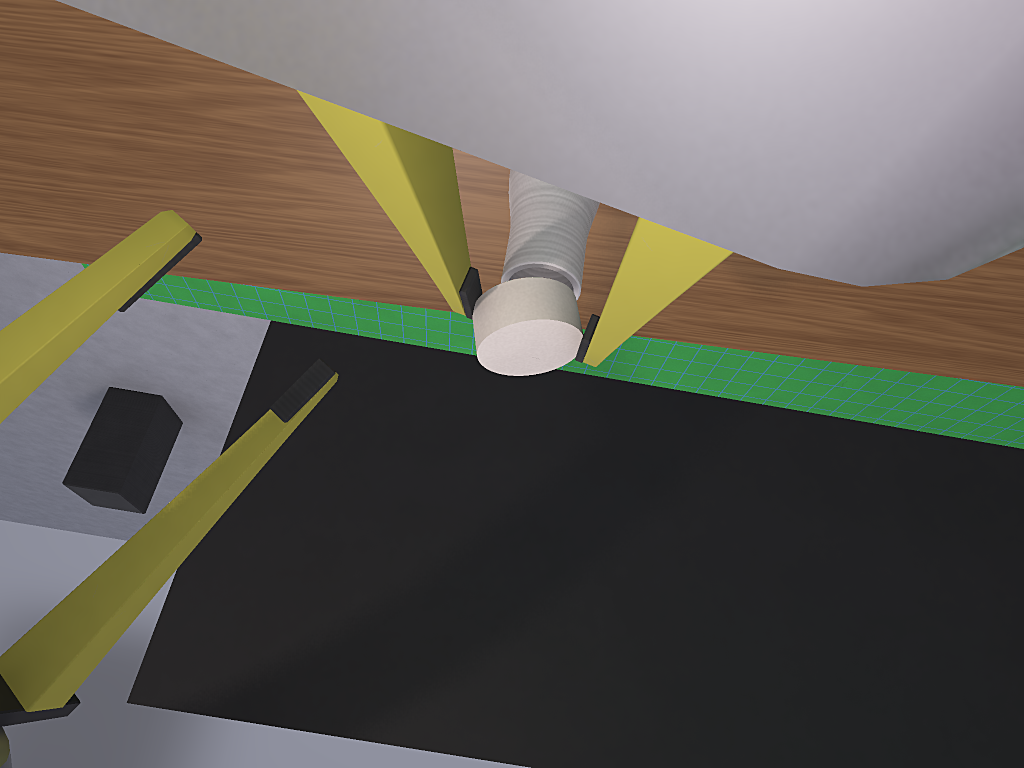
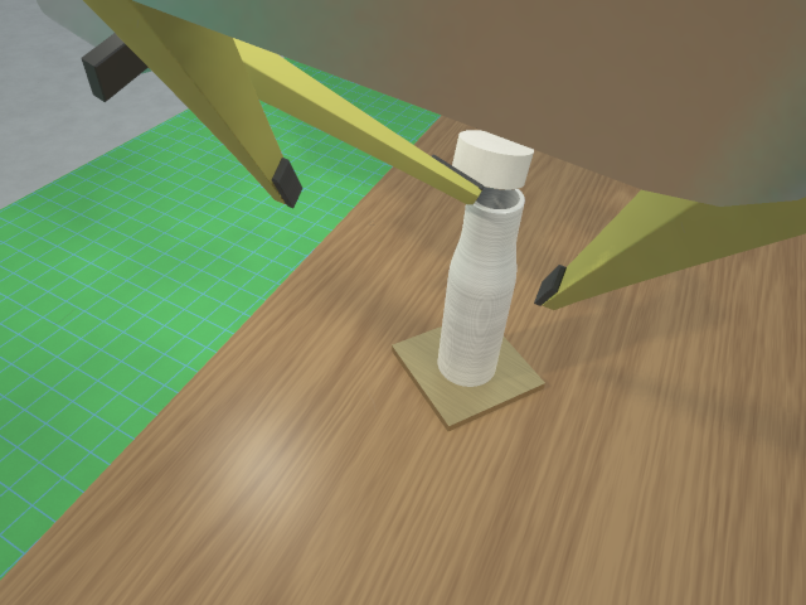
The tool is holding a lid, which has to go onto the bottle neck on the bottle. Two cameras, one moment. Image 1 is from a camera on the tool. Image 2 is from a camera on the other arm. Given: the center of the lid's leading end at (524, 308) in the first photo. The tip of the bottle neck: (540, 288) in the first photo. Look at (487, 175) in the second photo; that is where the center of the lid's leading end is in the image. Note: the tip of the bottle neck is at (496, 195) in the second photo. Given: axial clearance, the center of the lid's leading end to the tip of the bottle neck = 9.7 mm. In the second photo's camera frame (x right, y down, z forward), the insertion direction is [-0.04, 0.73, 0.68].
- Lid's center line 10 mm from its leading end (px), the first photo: (529, 340)
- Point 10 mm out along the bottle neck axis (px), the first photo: (536, 318)
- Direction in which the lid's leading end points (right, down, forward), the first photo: [-0.12, -0.88, 0.46]
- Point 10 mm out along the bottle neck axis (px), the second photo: (500, 173)
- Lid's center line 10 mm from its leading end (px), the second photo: (494, 149)
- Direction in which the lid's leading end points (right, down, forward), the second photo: [-0.17, 0.85, 0.49]
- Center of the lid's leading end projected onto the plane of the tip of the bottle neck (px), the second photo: (484, 197)
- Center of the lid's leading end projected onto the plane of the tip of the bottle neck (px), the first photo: (528, 279)
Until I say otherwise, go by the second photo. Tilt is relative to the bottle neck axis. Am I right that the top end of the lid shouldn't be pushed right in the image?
Yes
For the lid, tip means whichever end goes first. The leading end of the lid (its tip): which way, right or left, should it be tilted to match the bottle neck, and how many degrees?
Right, 5°
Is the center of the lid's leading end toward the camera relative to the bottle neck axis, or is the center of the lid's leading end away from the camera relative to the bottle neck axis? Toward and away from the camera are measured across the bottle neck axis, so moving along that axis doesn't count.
Toward
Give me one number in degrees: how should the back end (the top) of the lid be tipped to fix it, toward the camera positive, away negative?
+14°
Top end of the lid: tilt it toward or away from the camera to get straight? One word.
toward
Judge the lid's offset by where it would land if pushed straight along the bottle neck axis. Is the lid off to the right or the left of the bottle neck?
It's off to the left.
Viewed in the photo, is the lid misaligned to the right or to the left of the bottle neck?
Left
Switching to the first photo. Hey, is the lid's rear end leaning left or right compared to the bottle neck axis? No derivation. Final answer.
Right
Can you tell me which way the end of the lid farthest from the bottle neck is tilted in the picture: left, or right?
Right
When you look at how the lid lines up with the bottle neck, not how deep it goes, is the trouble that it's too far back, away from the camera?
No
